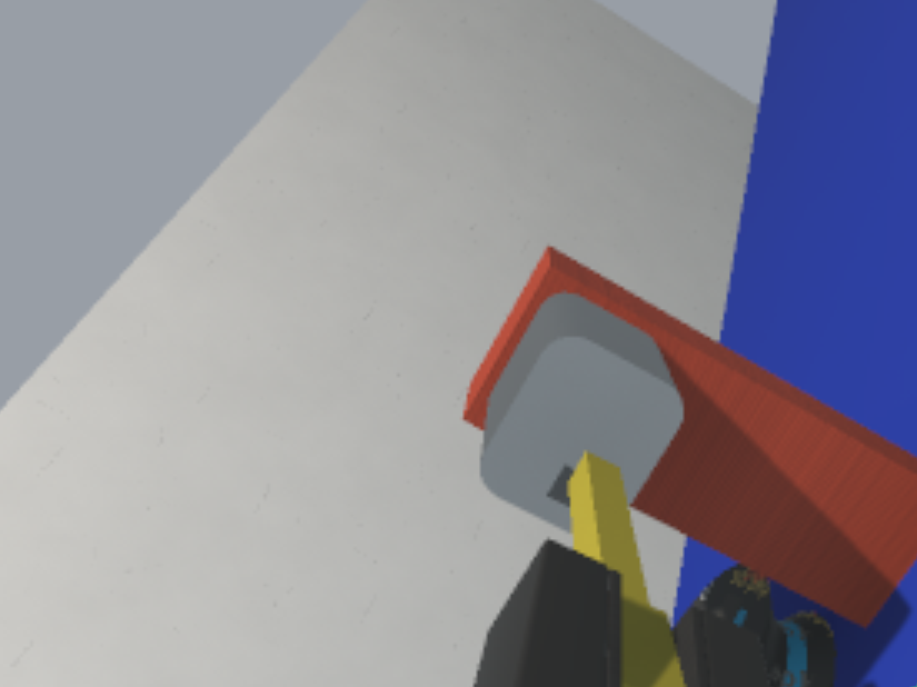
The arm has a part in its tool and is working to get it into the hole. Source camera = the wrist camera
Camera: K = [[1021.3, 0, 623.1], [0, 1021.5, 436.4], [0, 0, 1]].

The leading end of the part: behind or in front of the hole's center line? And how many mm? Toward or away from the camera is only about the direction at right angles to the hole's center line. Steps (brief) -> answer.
Tip at [593, 473], hole at [572, 488]
Gap along the axis ≈ 5.8 mm
Pushed straight in, it lands at [592, 463]
Its miss has a component of 22.6 px toward the viewer
Scale that way ≈ 4.53 px/mm
Offset = 22.6 / 4.53 = 5.0 mm
So: in front, 5.0 mm
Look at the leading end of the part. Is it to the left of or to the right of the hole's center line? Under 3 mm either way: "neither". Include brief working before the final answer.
Tip at [593, 473], hole at [572, 488]
Gap along the axis ≈ 5.8 mm
Pushed straight in, it lands at [592, 463]
Its miss has a component of 22.9 px to the right
Scale that way ≈ 4.89 px/mm
Offset = 22.9 / 4.89 = 4.7 mm
So: right
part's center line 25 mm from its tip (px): [601, 526]
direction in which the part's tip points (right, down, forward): [-0.08, -0.34, 0.94]
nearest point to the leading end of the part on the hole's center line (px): [573, 499]
